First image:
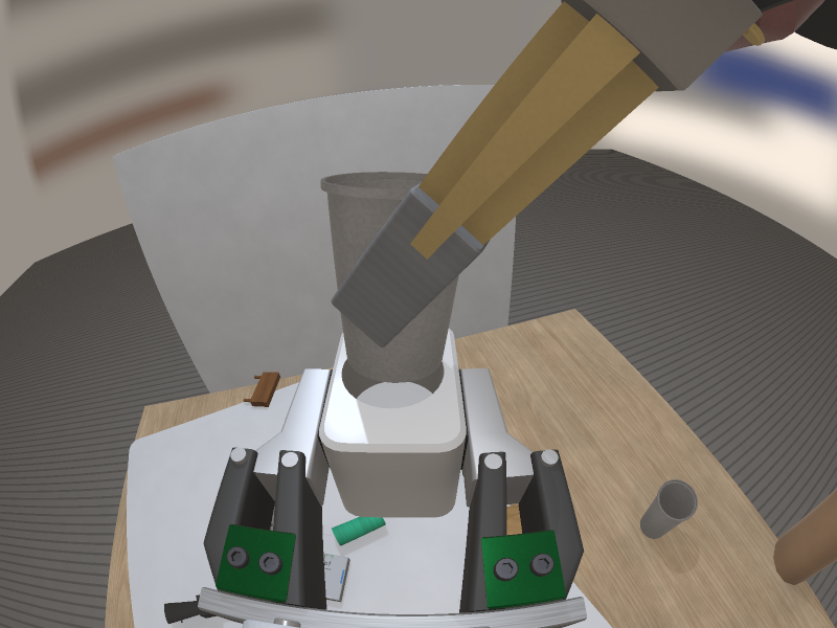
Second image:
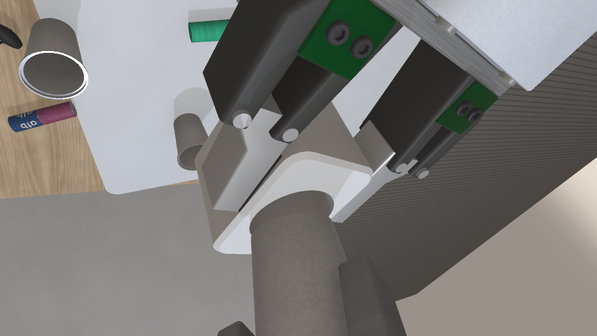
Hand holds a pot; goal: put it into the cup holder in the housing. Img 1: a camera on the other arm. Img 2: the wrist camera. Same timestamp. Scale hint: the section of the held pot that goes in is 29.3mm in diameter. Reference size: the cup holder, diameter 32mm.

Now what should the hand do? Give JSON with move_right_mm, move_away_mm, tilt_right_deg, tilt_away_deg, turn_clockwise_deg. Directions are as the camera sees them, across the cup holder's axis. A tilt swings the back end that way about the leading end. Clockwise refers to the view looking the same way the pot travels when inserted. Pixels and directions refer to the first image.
{"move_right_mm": -0.9, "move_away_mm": -1.9, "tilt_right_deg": -4, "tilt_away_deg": -8, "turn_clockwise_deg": 0}

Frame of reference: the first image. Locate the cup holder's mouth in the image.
[392, 369]

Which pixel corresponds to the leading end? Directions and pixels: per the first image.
[394, 353]

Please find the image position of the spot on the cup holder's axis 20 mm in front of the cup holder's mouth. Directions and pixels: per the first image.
[389, 316]

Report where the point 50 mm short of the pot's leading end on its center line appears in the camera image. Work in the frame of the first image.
[400, 186]

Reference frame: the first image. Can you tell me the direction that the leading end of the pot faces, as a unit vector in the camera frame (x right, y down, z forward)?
[-0.05, 0.89, 0.45]

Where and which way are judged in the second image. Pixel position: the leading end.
[292, 232]

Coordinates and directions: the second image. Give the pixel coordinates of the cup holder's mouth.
[292, 218]

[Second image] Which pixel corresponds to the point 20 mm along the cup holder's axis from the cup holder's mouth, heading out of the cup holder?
[312, 268]

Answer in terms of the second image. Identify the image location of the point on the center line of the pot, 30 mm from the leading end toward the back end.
[310, 321]

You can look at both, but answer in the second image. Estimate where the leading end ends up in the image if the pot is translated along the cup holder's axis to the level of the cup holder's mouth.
[288, 221]

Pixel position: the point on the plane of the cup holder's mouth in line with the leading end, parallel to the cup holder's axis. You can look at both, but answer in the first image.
[395, 365]

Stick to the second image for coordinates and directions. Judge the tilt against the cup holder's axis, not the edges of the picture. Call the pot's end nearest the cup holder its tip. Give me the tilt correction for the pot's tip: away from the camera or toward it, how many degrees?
Away from the camera, 3°

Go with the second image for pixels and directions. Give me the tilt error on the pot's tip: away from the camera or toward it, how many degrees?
Toward the camera, 3°
